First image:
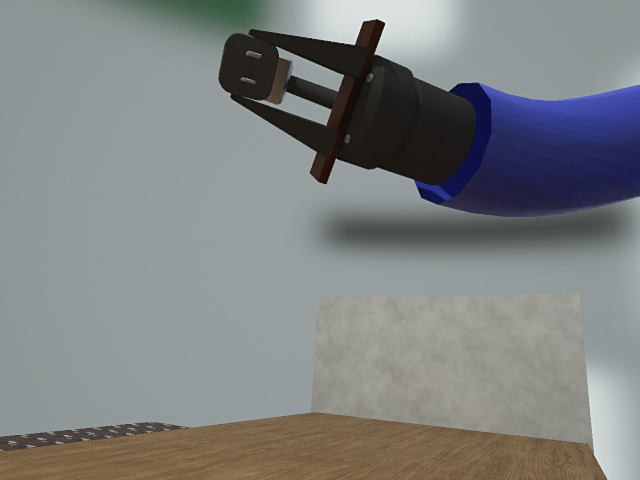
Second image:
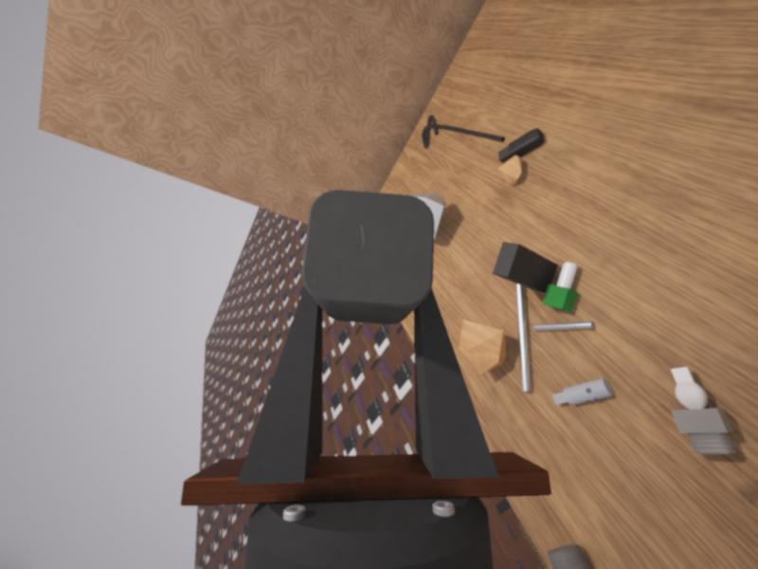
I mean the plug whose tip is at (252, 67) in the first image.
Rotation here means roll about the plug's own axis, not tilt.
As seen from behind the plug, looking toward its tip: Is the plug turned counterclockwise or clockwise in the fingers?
Clockwise
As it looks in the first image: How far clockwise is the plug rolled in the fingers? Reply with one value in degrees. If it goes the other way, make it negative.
-4
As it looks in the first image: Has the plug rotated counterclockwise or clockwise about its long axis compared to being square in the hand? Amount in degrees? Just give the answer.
Counterclockwise, 4°
